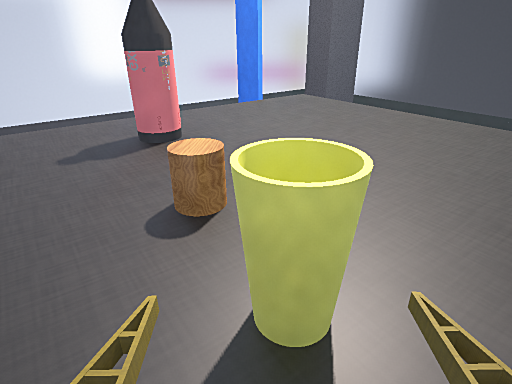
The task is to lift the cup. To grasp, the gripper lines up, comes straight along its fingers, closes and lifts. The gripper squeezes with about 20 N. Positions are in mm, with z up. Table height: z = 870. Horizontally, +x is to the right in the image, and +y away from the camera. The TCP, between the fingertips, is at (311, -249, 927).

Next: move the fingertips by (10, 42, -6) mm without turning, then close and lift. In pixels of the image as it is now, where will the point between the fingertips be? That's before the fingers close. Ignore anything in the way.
(298, 247)

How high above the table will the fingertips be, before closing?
51 mm

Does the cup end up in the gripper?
Yes.
